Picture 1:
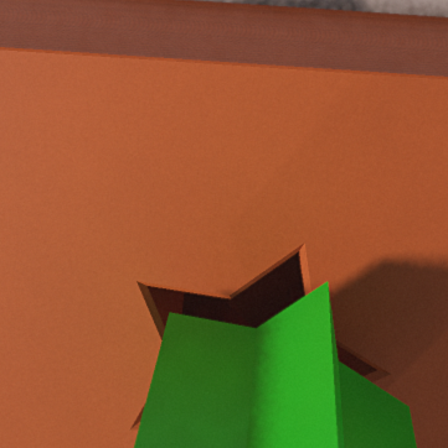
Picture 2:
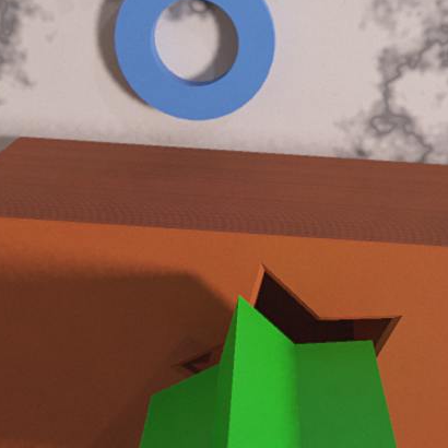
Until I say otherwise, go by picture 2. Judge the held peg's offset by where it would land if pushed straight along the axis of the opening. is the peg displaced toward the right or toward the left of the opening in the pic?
toward the left
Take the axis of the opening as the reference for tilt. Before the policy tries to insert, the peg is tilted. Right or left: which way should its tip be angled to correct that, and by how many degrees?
Right, 3 degrees
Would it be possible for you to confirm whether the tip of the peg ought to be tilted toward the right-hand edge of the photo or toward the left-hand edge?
It ought to be tilted toward the right-hand edge.
